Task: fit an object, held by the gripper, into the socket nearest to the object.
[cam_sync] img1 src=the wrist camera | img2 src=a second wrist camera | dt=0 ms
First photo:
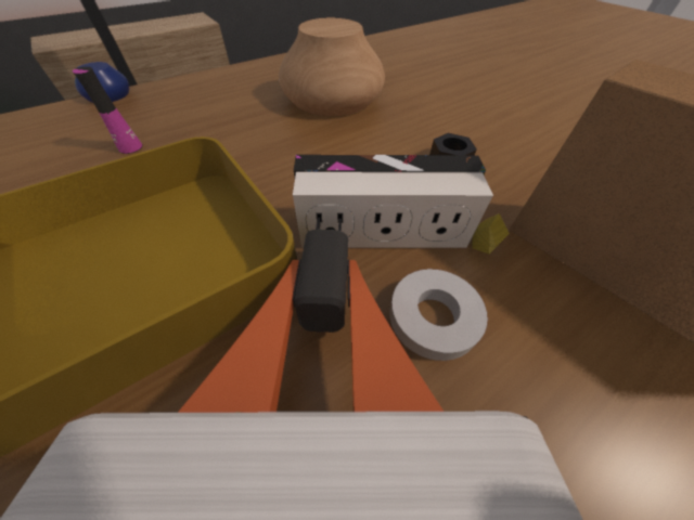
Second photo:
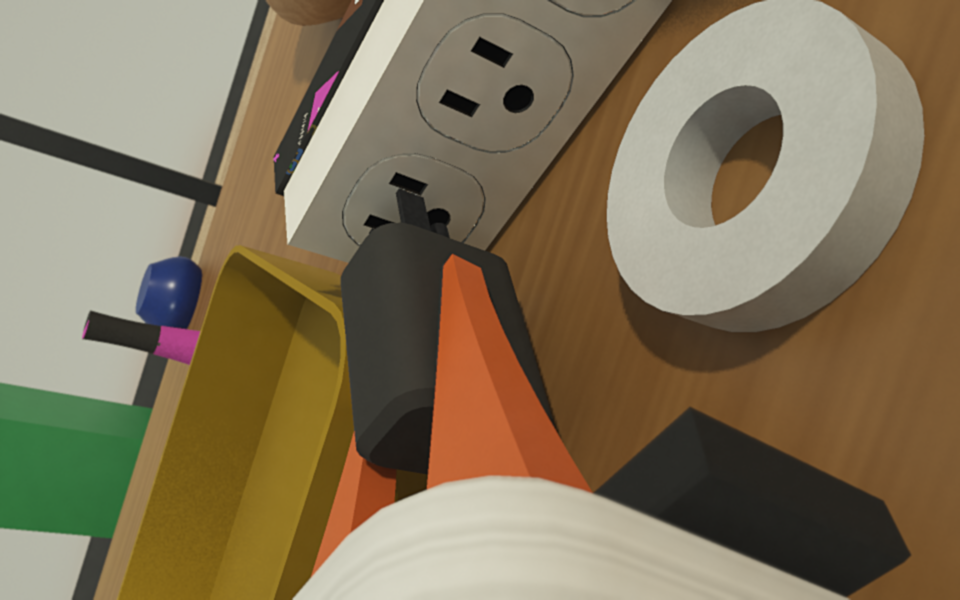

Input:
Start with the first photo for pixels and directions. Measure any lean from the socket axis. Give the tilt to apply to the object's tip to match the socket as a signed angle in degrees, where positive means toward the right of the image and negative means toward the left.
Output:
-3°
